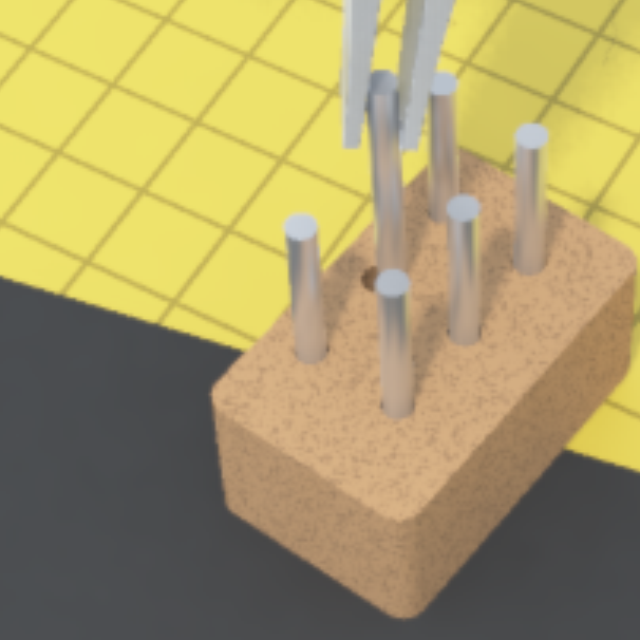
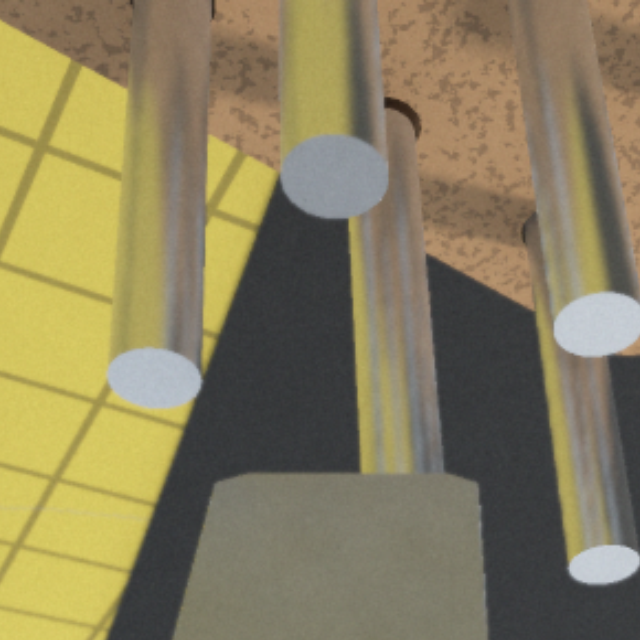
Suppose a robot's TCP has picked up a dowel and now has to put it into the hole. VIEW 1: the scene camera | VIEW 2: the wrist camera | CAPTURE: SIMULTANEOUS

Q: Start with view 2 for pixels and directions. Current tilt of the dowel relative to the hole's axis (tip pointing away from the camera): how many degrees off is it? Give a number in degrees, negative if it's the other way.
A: -1
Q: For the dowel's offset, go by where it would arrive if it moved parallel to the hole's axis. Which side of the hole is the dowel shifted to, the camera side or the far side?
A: The camera side, 2.2 mm.
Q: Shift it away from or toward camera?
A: Away
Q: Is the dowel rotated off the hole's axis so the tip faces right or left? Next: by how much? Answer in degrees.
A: 0°
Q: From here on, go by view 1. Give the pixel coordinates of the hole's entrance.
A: [378, 279]
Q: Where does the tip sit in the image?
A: [391, 264]
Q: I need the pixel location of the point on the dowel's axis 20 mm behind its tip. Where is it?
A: [387, 187]
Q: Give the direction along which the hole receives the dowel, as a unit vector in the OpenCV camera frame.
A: [-0.02, 0.57, 0.82]
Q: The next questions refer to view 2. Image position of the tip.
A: [379, 136]
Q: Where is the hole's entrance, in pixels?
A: [383, 128]
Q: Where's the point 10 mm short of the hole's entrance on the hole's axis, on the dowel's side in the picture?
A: [390, 225]
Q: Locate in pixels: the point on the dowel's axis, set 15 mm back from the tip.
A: [390, 294]
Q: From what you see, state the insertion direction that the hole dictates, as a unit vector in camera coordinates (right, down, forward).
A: [-0.08, -0.87, 0.49]
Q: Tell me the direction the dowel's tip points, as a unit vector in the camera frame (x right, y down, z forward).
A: [-0.09, -0.87, 0.48]
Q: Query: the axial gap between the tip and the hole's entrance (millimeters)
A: 3.5
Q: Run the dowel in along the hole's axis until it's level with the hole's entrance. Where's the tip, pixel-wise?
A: [377, 103]
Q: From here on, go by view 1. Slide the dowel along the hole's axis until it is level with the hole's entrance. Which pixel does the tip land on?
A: [392, 277]
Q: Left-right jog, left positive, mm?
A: 2.2 mm
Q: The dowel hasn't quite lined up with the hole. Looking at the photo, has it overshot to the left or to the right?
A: It has overshot to the right.
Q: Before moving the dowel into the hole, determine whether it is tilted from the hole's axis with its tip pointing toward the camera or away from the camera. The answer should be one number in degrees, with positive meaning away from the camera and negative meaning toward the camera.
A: 0
